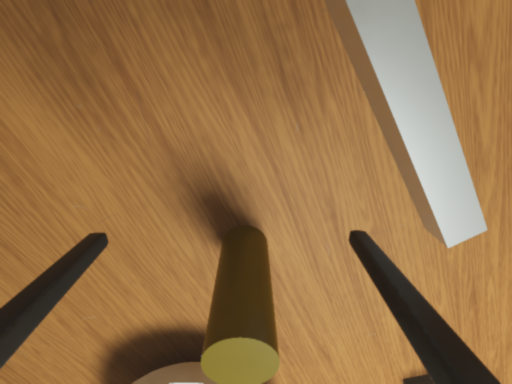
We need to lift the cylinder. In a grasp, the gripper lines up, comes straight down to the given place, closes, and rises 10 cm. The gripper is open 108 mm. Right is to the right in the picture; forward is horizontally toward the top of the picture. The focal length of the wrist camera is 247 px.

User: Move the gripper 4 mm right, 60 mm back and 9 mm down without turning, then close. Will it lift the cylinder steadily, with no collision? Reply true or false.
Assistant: true

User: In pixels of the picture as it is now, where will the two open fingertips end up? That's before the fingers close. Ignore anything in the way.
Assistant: (148, 315) and (334, 312)

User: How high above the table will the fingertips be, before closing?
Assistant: 67 mm

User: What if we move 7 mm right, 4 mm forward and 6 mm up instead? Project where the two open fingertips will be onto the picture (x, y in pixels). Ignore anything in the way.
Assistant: (115, 238) and (372, 236)

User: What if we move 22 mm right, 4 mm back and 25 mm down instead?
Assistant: (174, 216) and (370, 215)

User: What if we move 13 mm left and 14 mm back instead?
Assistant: (87, 263) and (318, 261)

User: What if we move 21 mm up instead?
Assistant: (78, 270) and (369, 267)

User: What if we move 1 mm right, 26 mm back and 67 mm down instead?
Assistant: (165, 215) and (312, 214)

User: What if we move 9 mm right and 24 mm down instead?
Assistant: (148, 212) and (350, 211)

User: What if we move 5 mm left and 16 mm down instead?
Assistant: (113, 220) and (327, 218)
